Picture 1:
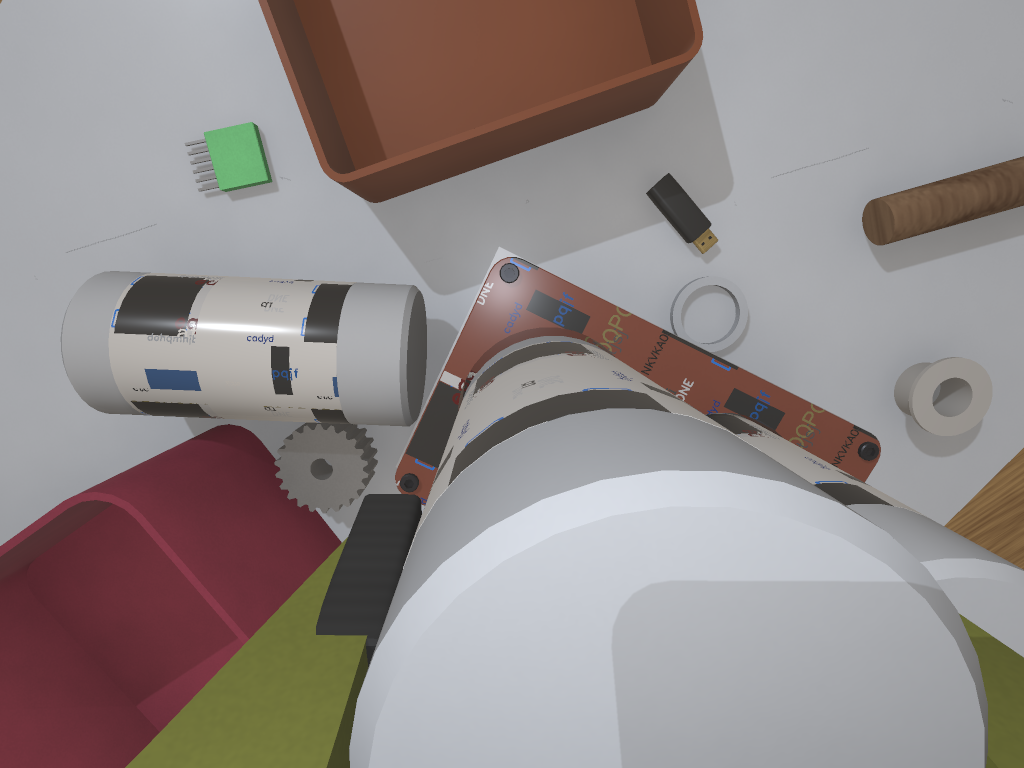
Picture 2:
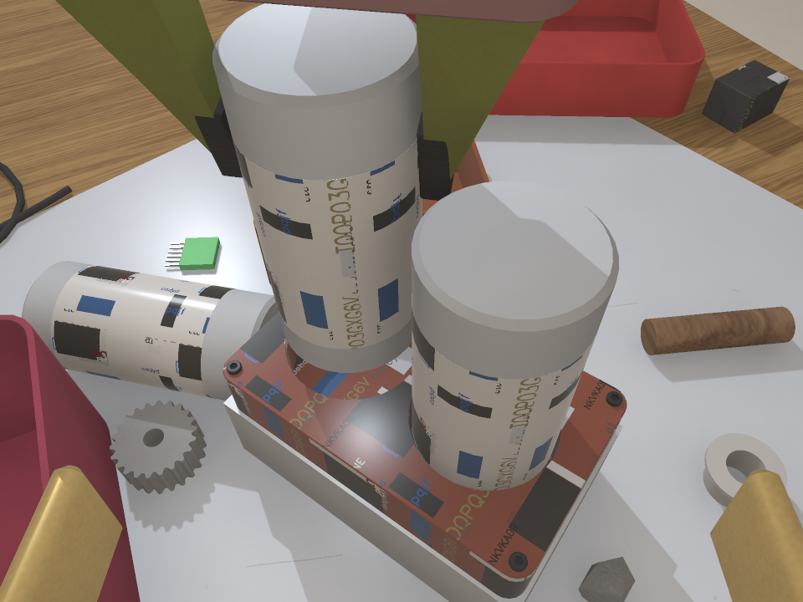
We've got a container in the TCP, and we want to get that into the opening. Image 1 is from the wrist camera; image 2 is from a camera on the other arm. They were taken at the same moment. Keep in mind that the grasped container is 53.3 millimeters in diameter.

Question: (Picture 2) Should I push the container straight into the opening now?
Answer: Yes. It's lined up and straight, so guide it straight in.
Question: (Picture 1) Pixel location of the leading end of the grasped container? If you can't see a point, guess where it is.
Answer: (551, 427)
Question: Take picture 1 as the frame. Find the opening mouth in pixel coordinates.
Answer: (547, 416)
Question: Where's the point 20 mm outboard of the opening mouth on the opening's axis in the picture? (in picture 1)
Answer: (552, 434)
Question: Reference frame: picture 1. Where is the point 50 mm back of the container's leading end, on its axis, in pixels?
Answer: (573, 493)
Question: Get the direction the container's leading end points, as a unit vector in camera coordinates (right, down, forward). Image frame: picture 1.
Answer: [-0.01, -0.18, 0.98]
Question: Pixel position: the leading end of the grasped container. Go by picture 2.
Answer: (352, 317)
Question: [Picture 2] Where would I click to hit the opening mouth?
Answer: (354, 339)
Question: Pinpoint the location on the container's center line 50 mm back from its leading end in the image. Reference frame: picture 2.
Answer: (340, 224)
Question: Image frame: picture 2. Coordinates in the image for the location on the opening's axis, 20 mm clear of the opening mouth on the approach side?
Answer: (350, 309)
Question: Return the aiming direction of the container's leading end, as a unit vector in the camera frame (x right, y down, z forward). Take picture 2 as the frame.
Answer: [0.02, 0.63, 0.78]
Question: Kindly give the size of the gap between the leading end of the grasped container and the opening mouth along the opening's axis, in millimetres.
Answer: 14 mm
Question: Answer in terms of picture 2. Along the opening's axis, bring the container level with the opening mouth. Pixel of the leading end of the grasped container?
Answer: (354, 339)
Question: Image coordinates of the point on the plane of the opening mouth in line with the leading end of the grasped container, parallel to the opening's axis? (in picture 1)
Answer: (547, 415)
